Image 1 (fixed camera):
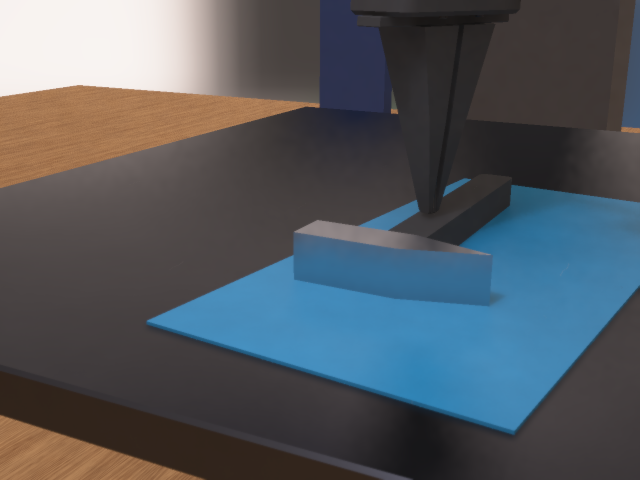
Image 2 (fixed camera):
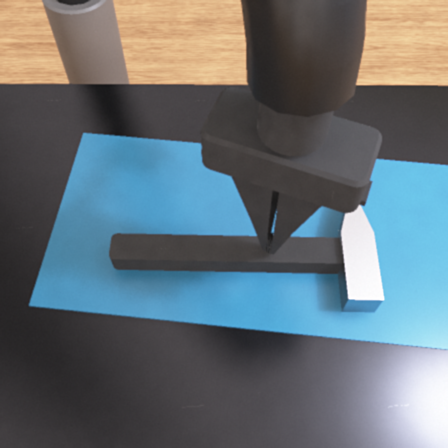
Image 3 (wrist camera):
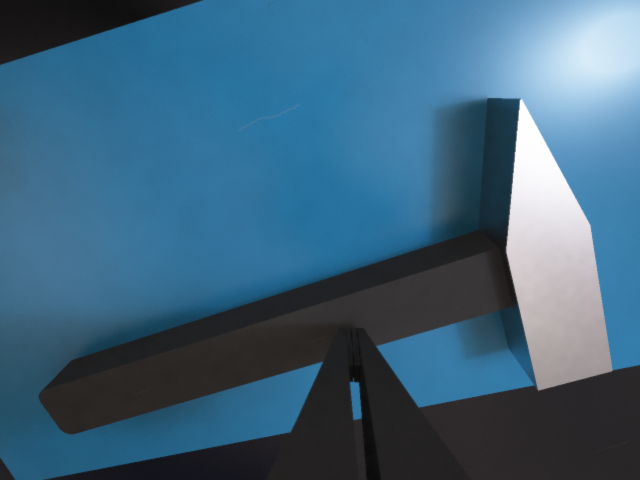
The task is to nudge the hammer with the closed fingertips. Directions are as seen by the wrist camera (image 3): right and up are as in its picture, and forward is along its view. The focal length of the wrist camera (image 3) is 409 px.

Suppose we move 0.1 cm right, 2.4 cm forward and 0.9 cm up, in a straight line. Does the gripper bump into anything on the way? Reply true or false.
true
